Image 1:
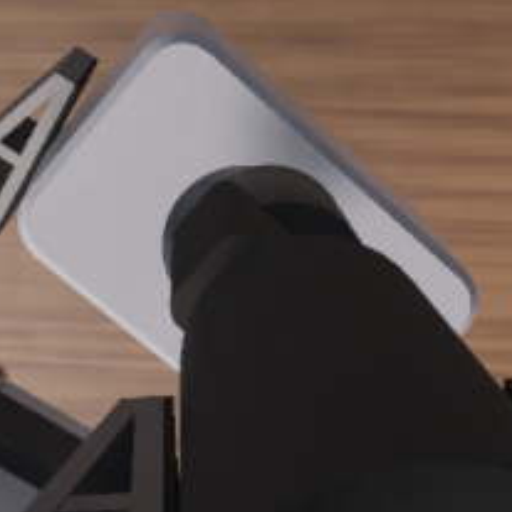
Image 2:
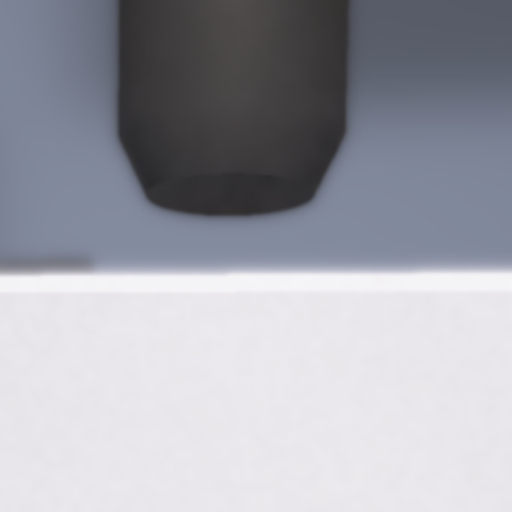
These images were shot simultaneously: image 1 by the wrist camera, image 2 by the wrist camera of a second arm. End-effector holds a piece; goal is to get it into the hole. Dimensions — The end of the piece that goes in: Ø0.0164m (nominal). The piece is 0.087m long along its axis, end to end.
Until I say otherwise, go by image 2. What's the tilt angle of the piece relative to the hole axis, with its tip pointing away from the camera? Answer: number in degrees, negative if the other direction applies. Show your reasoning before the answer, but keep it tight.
Tip at [230, 197]
10 mm back along its center line: [232, 52]
If it were straight, that would be at [233, 51]
The difference has a component of 1.0 px farther from the camera
At about 5.26 px/mm, that's 1.0 / 5.26 = 0.2 mm
Its rear end leans asin(0.2 / 10) = 1° that way, so its tip points closer to the camera
Answer: -1
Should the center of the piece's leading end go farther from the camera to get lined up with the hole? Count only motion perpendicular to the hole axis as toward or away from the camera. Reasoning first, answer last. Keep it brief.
Image 2: tip at [230, 197], hole at [237, 312]
Image 1: tip at [264, 234], hole at [243, 246]
Let g be the gap along the axis, d the offset away from image 2's camera, and s the offset to the right in image 2
s ≈ -0.7 mm
In image 2 it looks 8.0 mm out along the axis: 0.99 g - 0.13 d = 8.0
In image 1 it looks 2.6 mm across the axis (right is positive): 0.77 d + 0.63 s = 2.6
Solving: g = 8.6 mm, d = 3.9 mm
Answer: no
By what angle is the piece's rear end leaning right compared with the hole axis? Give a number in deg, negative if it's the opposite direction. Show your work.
Tip at [230, 197]
10 mm back along its center line: [232, 52]
If it were straight, that would be at [233, 51]
The difference has a component of 1.0 px left
At about 14.14 px/mm, that's 1.0 / 14.14 = 0.1 mm
Its rear end leans asin(0.1 / 10) = 1° that way, so its tip points right
Answer: -1
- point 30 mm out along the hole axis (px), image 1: [261, 328]
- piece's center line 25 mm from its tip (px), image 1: [286, 297]
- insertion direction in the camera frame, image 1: [-0.02, -0.38, 0.92]
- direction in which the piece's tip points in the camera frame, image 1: [-0.03, -0.37, 0.93]
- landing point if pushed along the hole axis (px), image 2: [227, 319]
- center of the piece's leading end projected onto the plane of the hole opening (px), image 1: [259, 215]
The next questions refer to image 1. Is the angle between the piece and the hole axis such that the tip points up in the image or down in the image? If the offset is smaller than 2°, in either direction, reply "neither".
neither
